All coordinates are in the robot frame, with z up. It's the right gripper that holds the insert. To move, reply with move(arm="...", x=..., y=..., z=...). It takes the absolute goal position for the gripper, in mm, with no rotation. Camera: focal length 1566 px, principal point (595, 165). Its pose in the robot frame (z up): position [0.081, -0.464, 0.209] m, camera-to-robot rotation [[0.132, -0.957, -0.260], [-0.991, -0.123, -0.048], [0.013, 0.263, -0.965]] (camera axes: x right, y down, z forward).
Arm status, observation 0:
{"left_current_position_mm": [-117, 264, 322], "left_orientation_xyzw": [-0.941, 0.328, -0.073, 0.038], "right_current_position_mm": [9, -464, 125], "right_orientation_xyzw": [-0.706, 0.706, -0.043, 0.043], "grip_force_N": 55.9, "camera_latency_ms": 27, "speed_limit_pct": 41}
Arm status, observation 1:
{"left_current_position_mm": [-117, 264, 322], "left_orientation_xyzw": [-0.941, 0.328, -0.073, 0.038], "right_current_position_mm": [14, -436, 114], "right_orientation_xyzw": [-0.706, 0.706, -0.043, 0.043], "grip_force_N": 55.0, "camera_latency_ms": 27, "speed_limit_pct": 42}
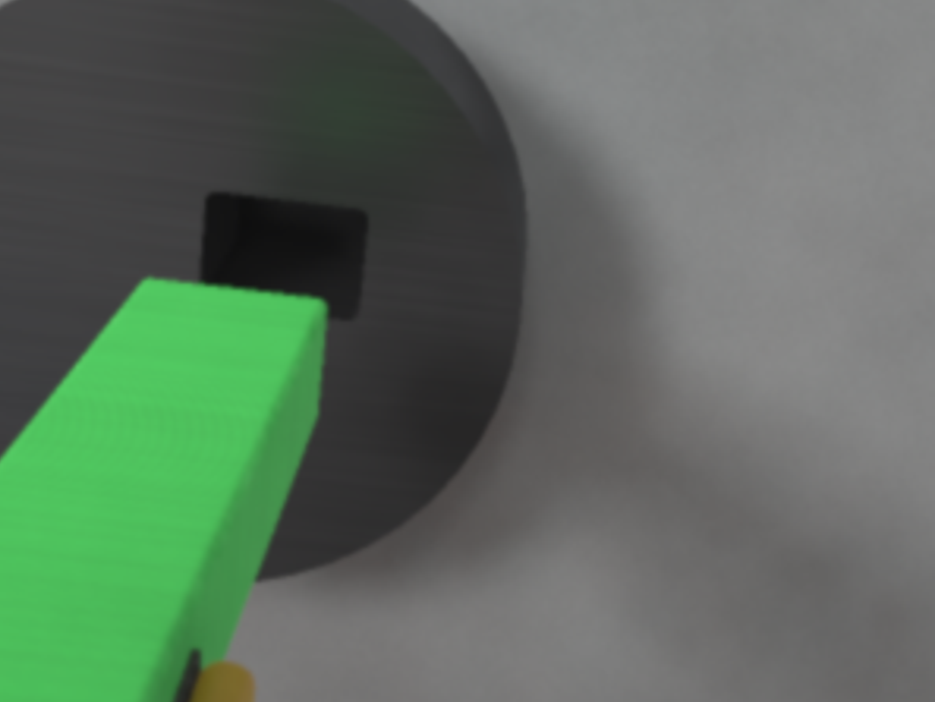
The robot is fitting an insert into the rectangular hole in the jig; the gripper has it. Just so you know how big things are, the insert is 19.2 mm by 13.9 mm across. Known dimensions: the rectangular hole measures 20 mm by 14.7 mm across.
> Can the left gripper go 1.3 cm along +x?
move(arm="left", x=-104, y=264, z=322)
